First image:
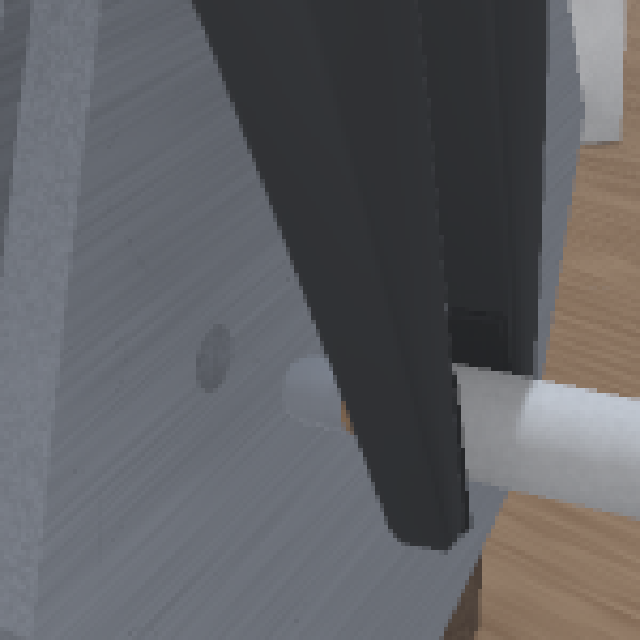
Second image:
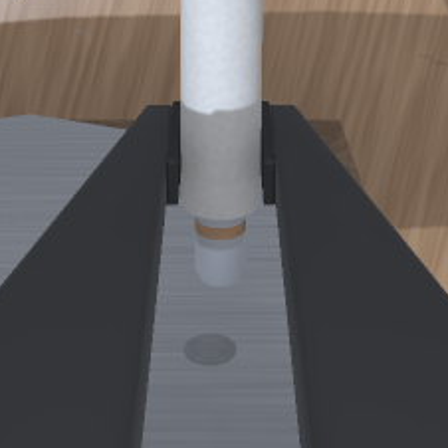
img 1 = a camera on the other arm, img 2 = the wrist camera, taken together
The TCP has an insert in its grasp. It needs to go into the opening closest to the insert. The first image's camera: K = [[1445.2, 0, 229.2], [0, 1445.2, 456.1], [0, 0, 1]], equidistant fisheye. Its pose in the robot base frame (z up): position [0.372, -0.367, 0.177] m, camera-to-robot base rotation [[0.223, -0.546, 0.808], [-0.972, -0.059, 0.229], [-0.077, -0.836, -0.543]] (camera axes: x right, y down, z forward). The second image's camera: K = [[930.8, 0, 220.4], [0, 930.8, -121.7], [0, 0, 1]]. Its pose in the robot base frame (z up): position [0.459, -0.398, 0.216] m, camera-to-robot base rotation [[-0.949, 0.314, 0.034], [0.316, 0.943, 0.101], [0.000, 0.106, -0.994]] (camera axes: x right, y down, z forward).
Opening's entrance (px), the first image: (214, 358)
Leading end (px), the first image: (295, 386)
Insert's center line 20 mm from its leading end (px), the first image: (512, 432)
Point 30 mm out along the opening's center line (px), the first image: (530, 432)
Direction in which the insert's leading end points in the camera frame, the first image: [-0.85, -0.20, 0.49]
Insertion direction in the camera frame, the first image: [-0.85, -0.23, 0.47]
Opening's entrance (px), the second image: (210, 349)
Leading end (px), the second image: (220, 275)
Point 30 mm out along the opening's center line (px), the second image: (209, 98)
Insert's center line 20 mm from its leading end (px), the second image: (221, 109)
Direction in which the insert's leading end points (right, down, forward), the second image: [0.00, 0.99, 0.14]
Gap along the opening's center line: 9 mm
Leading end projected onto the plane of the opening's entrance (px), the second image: (220, 348)
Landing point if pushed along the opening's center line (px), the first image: (208, 366)
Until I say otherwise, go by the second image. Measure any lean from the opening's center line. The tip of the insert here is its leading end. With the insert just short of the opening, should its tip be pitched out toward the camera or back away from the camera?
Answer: Out toward the camera
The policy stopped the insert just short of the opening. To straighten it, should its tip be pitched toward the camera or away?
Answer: Its tip should be pitched toward the camera.
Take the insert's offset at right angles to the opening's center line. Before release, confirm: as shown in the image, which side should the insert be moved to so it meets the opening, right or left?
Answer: Left
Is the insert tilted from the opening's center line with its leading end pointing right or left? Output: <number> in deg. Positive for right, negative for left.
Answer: 0
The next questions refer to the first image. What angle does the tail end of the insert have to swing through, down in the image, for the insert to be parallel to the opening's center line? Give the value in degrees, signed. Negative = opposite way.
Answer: 1
